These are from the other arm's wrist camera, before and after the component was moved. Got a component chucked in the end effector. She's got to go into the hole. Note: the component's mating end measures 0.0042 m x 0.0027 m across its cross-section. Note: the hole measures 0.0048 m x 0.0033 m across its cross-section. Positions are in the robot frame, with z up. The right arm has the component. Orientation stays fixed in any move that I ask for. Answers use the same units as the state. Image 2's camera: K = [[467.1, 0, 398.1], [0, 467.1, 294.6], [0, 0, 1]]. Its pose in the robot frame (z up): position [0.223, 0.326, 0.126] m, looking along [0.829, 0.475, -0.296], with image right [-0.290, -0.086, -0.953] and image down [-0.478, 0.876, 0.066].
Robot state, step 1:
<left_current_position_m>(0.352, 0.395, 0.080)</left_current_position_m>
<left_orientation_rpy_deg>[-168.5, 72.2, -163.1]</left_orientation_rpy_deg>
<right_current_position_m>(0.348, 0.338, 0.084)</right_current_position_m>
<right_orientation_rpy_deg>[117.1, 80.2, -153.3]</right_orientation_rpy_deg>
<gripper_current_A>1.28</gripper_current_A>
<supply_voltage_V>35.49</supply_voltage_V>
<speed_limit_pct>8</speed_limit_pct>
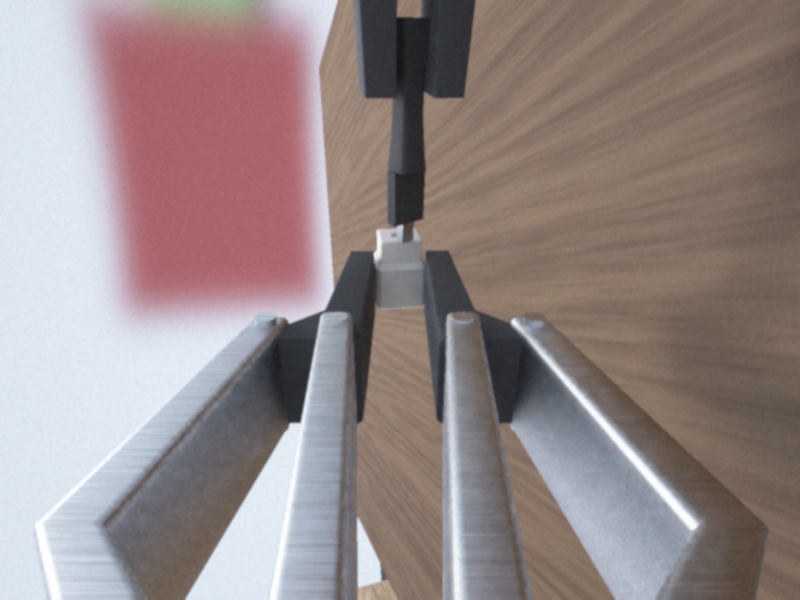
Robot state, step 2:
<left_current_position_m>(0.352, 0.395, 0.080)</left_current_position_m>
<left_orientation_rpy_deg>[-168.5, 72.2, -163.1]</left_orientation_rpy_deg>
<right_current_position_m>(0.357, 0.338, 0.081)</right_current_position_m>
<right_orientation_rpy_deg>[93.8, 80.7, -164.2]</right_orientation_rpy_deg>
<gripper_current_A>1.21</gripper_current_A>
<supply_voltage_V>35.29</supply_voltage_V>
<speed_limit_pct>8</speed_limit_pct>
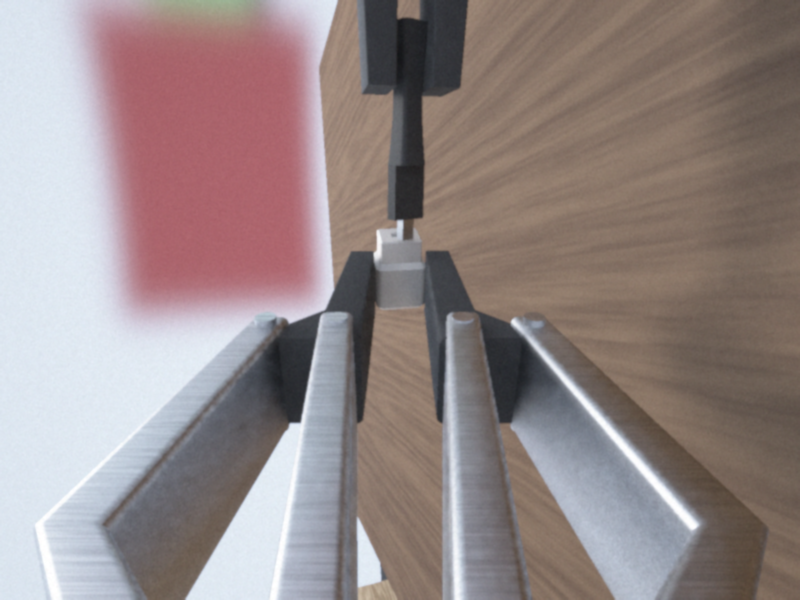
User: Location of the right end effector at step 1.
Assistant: (0.348, 0.338, 0.084)
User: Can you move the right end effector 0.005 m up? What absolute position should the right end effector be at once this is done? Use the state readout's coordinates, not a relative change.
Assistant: (0.357, 0.338, 0.086)
